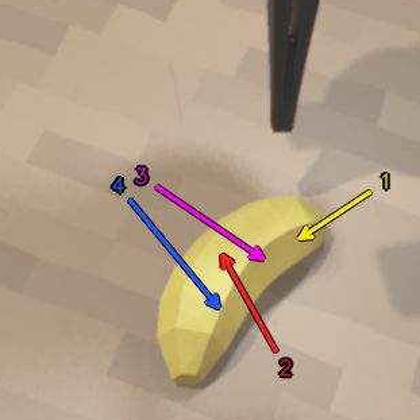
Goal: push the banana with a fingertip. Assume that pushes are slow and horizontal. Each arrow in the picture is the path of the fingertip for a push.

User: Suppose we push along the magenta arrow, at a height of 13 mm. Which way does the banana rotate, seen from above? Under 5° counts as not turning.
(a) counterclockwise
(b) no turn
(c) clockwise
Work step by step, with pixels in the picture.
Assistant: The push goes from (157, 187) to (262, 258).
In the picture, it goes mostly right.
The center of mass is at (235, 271).
The push's line passes above the center of mass.
Pushing right, above the center of mass, turns it clockwise.
Answer: c
